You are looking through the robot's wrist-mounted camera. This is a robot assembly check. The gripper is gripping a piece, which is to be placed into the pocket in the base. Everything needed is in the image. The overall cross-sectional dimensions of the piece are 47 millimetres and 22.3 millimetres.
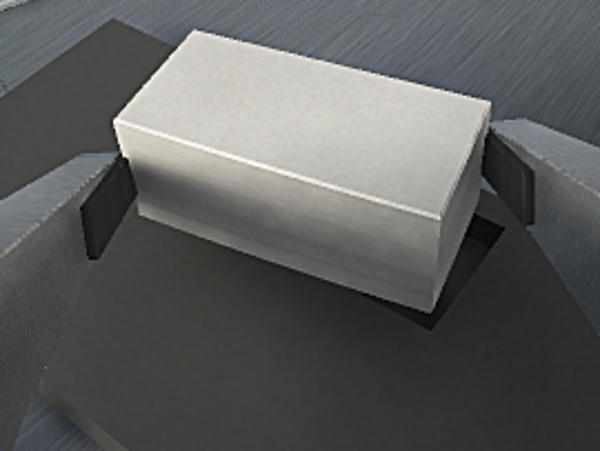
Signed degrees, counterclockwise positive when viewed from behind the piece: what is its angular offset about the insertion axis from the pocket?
+12
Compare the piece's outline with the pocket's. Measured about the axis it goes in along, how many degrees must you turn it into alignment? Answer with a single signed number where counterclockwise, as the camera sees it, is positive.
-12 degrees
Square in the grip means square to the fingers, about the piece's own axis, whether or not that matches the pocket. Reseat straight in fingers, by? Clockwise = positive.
-28°
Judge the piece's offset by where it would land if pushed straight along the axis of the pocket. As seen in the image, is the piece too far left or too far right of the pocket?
Too far left
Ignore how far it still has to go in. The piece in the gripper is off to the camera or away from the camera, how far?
To the camera, 5.6 mm.
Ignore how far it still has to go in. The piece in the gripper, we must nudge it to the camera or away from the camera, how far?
Away from the camera, 5.6 mm.
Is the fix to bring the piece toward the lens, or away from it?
Away from the lens, 5.6 mm.
